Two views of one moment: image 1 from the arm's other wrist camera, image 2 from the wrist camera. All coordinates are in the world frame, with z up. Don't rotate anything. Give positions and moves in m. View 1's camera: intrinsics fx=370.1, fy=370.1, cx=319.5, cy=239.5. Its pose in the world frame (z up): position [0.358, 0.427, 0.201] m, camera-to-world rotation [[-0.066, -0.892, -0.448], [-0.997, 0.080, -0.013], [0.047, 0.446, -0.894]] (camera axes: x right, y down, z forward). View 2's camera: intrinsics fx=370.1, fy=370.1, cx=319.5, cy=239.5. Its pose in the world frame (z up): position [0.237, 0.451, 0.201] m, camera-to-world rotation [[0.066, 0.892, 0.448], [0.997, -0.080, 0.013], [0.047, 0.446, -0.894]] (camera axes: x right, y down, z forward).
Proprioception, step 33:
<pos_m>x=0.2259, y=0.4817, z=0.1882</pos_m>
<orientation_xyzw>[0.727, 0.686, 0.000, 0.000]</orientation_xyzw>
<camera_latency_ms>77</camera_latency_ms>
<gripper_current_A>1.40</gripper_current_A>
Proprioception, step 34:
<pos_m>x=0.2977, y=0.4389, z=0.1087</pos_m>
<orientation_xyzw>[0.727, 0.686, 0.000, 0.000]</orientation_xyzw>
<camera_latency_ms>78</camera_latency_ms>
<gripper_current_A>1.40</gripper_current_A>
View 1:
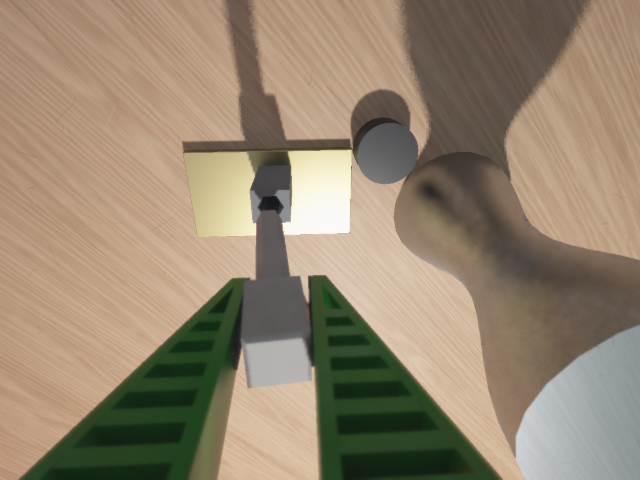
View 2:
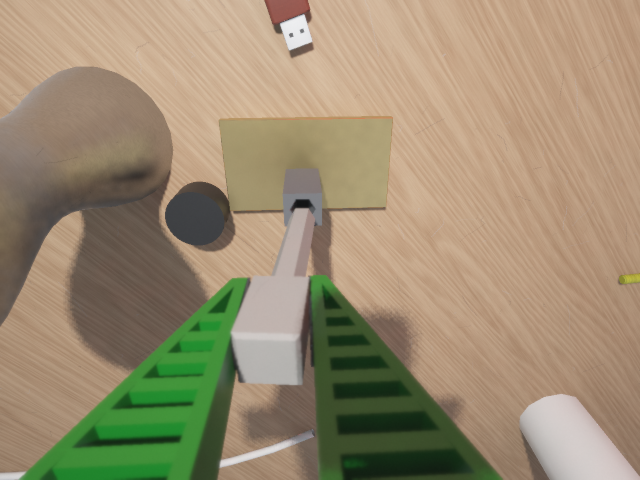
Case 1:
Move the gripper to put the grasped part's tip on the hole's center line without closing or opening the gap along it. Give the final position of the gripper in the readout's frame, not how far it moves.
x=0.2989, y=0.4391, z=0.1087
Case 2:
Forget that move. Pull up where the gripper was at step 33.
x=0.2259, y=0.4817, z=0.1882
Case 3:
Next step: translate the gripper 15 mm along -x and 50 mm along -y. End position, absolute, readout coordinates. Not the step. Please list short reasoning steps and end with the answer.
Now at x=0.2977, y=0.4389, z=0.1087
Move by x=-0.0150, y=-0.0500, z=0.0000
x: 0.2977 - 0.0150 = 0.2827
y: 0.4389 - 0.0500 = 0.3889
z: 0.1087 + 0.0000 = 0.1087
Answer: x=0.2827, y=0.3889, z=0.1087
